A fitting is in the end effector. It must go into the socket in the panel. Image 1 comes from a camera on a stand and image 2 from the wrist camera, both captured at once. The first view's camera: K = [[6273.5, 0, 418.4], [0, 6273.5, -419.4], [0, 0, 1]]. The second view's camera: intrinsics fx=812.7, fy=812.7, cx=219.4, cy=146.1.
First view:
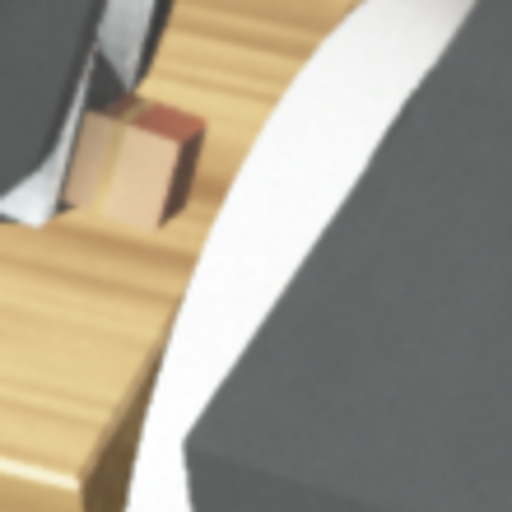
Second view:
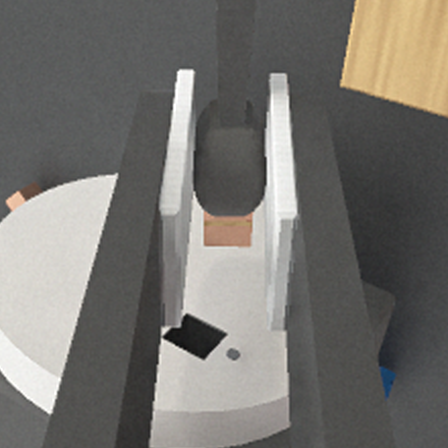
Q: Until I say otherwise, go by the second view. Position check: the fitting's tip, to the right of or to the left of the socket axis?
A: right

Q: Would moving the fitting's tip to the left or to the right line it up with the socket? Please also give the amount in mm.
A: left, 1.7 mm

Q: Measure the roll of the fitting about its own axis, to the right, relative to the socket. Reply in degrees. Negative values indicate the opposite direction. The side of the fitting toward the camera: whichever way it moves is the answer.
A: 30

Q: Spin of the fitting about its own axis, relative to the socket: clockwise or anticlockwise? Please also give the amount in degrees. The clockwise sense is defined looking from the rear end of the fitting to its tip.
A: anticlockwise, 30°

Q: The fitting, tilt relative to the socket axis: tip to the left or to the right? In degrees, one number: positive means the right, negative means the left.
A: 7

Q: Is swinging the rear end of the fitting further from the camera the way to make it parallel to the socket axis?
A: yes

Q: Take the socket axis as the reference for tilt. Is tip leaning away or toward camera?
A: away

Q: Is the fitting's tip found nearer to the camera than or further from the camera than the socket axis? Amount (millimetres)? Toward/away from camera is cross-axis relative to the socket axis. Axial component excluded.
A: further, 4.5 mm

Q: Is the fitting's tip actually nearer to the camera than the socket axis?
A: no
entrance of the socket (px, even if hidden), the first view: (391, 185)
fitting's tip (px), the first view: (182, 176)
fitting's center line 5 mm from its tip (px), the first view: (116, 153)
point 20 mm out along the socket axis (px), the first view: (129, 109)
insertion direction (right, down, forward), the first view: [0.90, 0.22, -0.38]
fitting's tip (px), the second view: (227, 232)
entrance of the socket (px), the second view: (195, 335)
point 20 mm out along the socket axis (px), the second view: (216, 224)
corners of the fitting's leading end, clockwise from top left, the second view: (204, 217), (249, 217), (251, 247), (203, 247)
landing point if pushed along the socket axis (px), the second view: (209, 318)
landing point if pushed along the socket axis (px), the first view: (394, 238)
